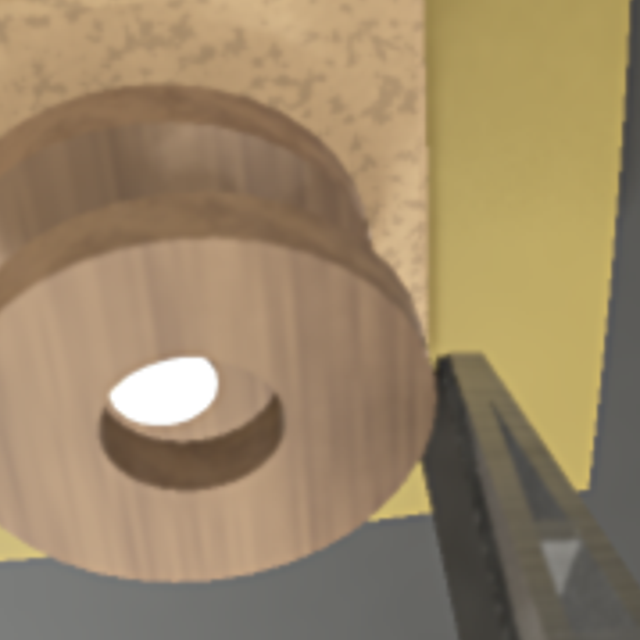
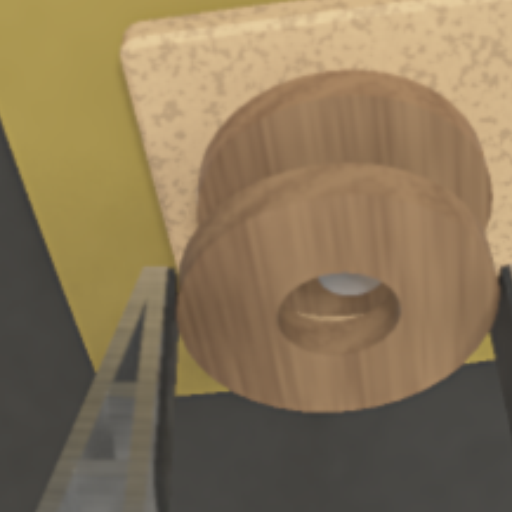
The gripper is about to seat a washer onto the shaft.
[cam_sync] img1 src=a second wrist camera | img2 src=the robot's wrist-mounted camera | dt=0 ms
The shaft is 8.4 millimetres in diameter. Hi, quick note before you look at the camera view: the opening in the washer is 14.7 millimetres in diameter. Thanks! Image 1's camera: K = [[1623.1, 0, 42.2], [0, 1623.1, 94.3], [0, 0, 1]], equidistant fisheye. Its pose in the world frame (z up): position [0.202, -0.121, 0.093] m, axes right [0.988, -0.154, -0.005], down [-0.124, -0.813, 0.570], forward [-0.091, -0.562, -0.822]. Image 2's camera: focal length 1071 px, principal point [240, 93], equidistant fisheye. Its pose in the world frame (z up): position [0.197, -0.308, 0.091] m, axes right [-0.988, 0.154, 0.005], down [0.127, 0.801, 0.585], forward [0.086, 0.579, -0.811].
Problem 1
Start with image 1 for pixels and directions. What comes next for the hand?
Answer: It's lined up and straight, so guide it straight on.
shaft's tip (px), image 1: [162, 386]
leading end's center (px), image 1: [188, 378]
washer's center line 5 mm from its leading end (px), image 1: [191, 422]
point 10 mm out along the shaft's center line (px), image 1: [168, 478]
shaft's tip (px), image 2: [352, 271]
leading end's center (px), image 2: [335, 281]
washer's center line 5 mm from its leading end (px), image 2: [338, 311]
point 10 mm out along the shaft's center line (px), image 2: [359, 333]
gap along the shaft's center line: 0 mm
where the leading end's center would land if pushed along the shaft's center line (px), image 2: [335, 279]
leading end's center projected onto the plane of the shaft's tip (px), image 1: [187, 374]
